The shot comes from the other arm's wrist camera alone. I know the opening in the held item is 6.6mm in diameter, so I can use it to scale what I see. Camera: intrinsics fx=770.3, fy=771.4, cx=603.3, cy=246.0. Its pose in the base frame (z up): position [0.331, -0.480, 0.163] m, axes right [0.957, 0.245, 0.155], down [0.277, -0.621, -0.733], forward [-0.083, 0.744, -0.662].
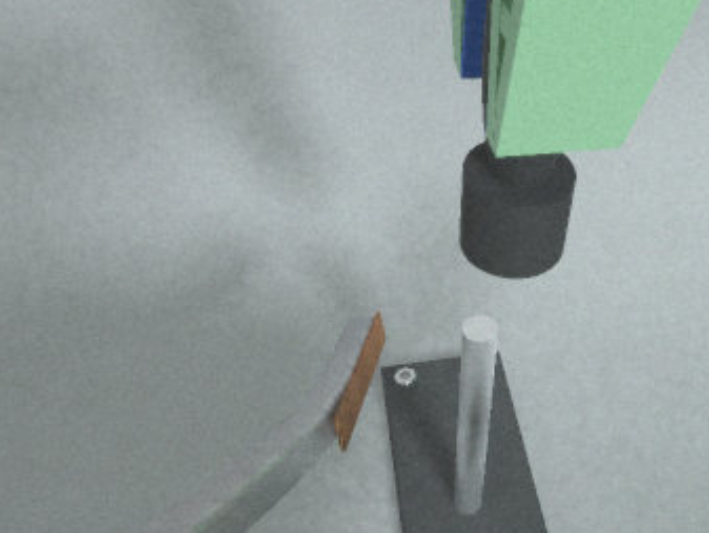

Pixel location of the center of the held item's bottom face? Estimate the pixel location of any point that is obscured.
[512, 242]
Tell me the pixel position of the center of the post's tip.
[480, 328]
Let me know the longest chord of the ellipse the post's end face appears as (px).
36
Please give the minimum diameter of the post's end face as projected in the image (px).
27
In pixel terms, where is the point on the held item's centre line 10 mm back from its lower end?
[517, 193]
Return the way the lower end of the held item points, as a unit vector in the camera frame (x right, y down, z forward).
[-0.16, 0.72, 0.68]
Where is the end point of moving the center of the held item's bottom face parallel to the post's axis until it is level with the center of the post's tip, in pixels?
[503, 325]
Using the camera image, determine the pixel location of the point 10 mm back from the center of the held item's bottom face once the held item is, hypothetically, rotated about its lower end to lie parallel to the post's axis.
[517, 192]
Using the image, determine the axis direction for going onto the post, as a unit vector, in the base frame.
[0.00, 0.00, -1.00]
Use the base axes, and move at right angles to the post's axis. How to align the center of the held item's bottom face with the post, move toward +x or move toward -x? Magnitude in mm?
3 mm -x
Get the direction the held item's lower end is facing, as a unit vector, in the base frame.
[-0.01, 0.02, -1.00]
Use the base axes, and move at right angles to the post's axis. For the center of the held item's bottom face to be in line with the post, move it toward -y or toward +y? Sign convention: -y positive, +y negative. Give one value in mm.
2
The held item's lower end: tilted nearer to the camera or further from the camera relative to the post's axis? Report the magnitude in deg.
1° further
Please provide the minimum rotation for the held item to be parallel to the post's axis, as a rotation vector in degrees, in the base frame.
[-1, -1, 0]
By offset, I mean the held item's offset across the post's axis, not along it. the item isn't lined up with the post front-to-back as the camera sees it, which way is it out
back, away from the camera
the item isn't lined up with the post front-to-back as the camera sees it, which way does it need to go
forward, toward the camera
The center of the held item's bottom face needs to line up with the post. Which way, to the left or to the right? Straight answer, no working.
left
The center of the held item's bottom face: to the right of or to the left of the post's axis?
right
